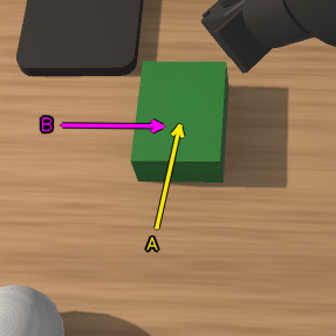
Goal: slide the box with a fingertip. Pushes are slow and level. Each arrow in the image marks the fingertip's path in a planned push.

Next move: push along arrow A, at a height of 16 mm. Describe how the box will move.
It slides along with almost no turn.
